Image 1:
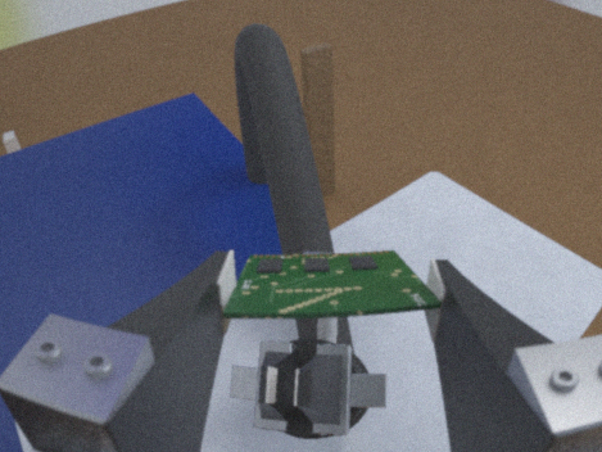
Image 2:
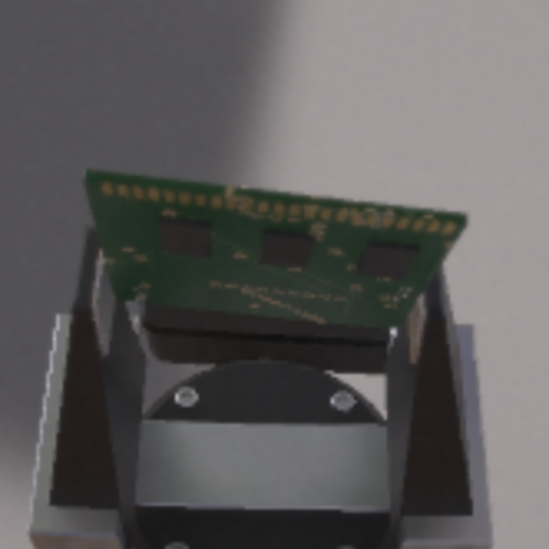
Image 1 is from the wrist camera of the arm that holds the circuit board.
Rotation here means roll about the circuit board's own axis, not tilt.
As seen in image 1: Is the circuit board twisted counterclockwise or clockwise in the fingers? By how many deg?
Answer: counterclockwise, 4°
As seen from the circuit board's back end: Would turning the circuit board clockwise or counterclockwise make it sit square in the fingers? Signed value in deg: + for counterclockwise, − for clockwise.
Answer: -4
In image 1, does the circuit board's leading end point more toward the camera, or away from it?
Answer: away
